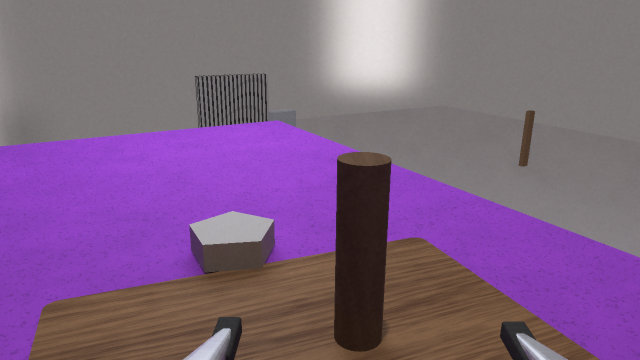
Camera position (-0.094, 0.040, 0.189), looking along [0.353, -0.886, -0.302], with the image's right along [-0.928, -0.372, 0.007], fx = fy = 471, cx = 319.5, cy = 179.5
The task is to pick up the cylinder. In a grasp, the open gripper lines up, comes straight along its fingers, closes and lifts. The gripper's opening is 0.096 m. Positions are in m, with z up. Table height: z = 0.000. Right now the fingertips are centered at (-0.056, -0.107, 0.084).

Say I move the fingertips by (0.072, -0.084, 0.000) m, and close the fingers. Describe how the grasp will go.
A finger hits the cylinder on the way in.

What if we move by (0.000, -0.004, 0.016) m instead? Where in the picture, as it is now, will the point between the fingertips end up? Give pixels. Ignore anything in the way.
(375, 283)

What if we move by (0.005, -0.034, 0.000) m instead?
(382, 281)

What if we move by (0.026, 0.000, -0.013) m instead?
(305, 340)
